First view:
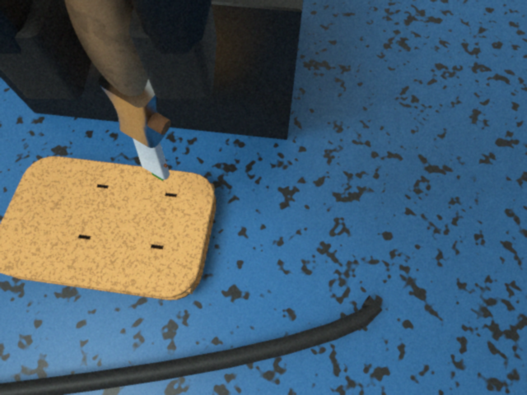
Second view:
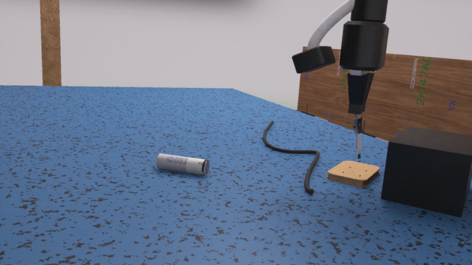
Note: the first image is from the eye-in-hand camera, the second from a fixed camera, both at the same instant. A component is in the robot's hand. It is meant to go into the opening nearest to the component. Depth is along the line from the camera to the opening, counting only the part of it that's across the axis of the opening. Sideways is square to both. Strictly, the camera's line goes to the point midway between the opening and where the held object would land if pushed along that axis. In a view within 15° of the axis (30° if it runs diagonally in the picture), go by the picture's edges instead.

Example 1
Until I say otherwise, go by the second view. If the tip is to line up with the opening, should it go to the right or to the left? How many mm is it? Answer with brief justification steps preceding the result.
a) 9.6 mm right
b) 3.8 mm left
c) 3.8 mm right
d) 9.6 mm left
Tip at [359, 158], opening at [359, 175]
Gap along the axis ≈ 24.4 mm
Pushed straight in, it lands at [357, 175]
Its miss has a component of 2.9 px to the left
Scale that way ≈ 0.76 px/mm
Offset = 2.9 / 0.76 = 3.8 mm
Final answer: c
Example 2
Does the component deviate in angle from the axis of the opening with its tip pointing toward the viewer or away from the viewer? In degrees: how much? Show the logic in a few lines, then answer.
If it were straight, the component would be seen about 76° from end-on
It's seen about 67° from end-on
Its top leans 76 - 67 = 9° toward the viewer, so its tip points away from the viewer
Final answer: away, 9 deg
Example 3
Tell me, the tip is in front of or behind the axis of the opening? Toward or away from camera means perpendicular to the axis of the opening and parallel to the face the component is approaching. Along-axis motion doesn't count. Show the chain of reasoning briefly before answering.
The second view: tip at [359, 158], opening at [359, 175]
The first view: tip at [158, 177], opening at [170, 195]
Let g be the gap along the axis, d the offset away from the second view's camera, and s the offset to the right in the second view
s ≈ -3.8 mm
In the second view it looks 23.1 mm out along the axis: 0.96 g + 0.28 d = 23.1
In the first view it looks -0.6 mm across the axis (right is positive): -0.9 d + 0.44 s = -0.6
Solving: g = 24.4 mm, d = -1.2 mm
Final answer: in front
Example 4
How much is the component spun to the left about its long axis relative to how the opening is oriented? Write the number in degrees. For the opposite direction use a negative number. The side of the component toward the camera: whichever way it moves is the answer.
21
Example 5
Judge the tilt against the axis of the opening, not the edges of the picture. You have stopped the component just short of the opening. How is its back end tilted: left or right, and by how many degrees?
Left, 8°
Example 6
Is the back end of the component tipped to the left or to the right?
left
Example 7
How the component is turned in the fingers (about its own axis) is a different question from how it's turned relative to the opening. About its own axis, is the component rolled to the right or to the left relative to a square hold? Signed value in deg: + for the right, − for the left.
-29
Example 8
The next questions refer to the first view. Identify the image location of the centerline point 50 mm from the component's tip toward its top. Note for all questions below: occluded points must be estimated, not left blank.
[134, 104]
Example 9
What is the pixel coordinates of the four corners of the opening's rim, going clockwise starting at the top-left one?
[165, 192], [176, 194], [176, 197], [164, 195]
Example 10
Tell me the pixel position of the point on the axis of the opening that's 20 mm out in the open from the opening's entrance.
[158, 173]
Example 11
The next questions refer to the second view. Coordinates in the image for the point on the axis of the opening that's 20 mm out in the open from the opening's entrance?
[361, 161]
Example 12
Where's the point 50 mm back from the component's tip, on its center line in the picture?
[358, 123]
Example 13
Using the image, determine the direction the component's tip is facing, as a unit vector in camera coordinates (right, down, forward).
[0.12, 0.94, 0.32]
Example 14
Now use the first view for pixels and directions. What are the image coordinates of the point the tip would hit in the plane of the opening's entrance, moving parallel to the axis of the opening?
[173, 202]
